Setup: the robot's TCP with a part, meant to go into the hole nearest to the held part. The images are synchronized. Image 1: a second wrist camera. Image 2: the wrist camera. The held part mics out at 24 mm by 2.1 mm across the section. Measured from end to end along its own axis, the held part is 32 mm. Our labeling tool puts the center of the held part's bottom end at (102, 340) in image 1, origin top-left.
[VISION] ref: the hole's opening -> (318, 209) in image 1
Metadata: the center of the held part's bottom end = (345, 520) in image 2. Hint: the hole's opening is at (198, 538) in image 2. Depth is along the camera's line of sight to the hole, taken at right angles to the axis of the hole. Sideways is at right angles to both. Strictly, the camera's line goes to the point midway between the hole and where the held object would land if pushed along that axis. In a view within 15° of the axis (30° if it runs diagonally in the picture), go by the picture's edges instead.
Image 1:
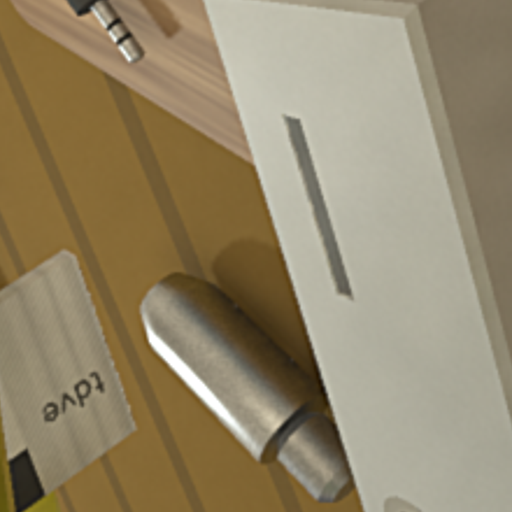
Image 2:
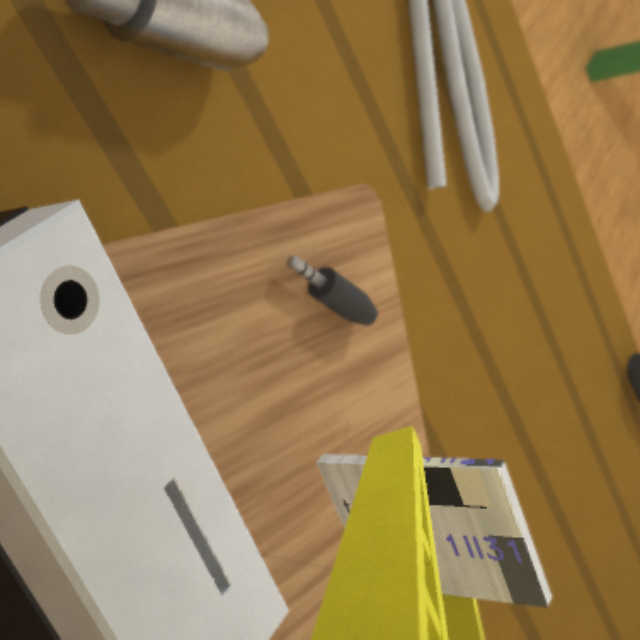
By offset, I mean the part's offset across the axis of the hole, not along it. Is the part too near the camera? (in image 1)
No
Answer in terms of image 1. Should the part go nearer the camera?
Yes
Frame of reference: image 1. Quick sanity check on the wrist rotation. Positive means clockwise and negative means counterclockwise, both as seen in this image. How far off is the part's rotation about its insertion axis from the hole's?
2°
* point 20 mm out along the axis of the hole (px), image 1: (191, 296)
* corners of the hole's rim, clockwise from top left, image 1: (284, 116), (298, 120), (352, 299), (337, 293)
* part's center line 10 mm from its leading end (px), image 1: (31, 388)
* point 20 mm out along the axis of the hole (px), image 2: (285, 549)
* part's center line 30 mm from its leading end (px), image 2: (513, 534)
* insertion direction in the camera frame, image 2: [-0.82, 0.10, 0.56]
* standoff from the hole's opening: 29.6 mm
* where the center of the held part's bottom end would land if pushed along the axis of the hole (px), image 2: (213, 508)
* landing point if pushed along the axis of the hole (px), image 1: (290, 212)
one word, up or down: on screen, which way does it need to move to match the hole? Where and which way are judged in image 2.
down
